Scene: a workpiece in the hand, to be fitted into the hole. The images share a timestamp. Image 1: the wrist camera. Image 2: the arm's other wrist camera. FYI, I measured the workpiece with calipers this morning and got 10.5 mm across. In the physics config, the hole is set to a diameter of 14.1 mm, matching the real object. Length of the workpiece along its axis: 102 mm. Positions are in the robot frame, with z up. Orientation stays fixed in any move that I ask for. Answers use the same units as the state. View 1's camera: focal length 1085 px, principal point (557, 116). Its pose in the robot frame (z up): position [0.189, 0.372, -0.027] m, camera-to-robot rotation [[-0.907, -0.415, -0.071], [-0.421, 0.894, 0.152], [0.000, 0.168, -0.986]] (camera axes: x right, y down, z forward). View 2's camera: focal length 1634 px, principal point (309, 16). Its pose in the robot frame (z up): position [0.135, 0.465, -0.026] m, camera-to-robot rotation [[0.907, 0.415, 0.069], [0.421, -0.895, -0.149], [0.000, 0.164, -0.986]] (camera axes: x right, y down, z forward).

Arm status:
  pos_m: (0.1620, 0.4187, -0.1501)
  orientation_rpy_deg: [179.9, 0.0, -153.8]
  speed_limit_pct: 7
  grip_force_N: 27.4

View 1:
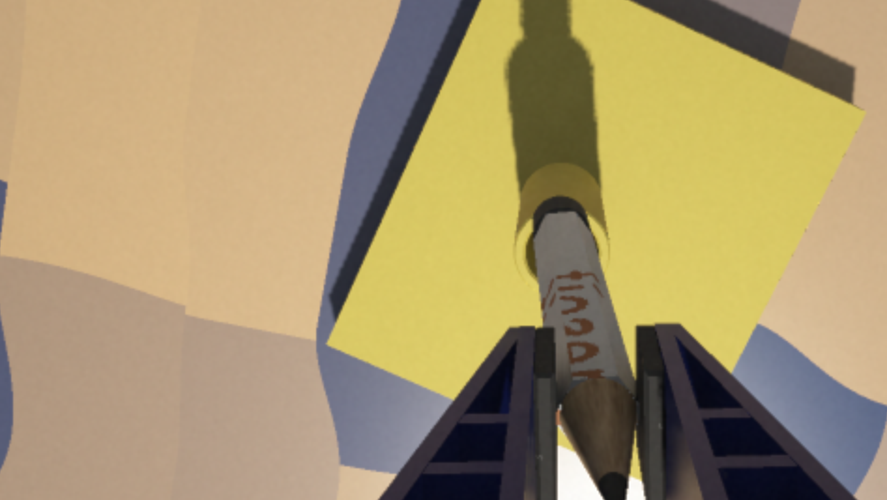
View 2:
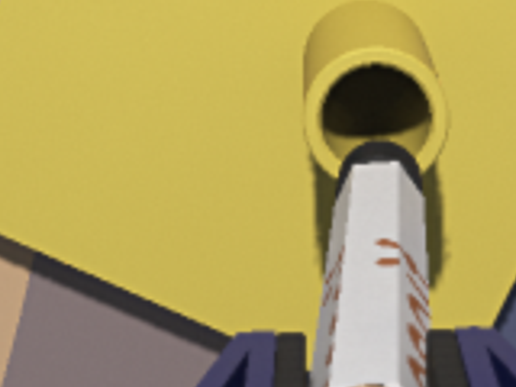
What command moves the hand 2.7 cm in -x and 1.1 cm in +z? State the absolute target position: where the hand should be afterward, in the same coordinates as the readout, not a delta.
(0.1350, 0.4187, -0.1391)
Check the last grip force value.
27.4 N
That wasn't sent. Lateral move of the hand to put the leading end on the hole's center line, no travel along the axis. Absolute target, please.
(0.1587, 0.4248, -0.1501)
